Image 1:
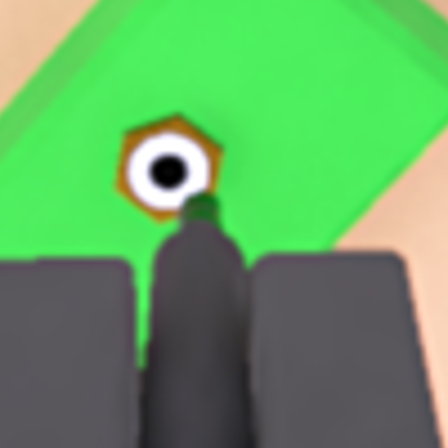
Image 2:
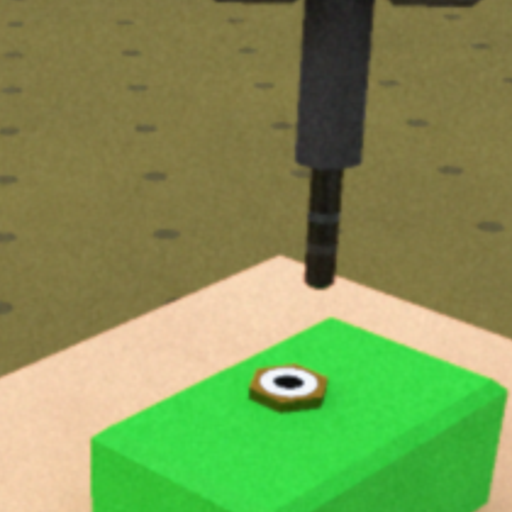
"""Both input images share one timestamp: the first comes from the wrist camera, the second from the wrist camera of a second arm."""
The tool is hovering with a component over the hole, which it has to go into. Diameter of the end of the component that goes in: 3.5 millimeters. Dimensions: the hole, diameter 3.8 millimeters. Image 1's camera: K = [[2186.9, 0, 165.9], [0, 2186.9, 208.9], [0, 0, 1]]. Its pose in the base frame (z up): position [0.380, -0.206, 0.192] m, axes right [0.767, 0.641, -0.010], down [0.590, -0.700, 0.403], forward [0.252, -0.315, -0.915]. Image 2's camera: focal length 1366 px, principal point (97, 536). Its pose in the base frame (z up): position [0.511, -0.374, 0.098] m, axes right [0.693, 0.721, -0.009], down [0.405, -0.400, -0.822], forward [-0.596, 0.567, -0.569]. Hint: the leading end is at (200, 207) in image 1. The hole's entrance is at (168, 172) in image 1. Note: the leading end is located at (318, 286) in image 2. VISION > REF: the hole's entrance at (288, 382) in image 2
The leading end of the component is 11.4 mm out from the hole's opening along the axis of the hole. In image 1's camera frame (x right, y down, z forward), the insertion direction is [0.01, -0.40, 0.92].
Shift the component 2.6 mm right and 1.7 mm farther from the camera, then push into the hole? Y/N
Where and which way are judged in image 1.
No. That move goes the wrong way. Tilt the component's tail end 5 degrees farther from the camera, pivoting on its leading end. Move the component 2.6 mm left and 1.7 mm farther from the camera. Then slide it straight in.
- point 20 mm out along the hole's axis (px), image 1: (166, 274)
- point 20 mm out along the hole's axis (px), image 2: (301, 217)
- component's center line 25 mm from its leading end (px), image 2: (335, 53)
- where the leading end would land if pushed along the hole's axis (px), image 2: (310, 376)
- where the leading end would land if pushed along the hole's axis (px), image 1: (199, 153)

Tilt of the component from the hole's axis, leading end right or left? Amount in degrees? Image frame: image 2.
right, 1 degree

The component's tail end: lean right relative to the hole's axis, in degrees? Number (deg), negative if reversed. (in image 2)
-1

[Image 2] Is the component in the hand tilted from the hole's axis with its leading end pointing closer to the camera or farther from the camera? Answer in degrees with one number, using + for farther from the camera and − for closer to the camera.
-5

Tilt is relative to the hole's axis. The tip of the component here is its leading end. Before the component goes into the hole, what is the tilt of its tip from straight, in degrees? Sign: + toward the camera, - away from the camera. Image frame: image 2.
+5°
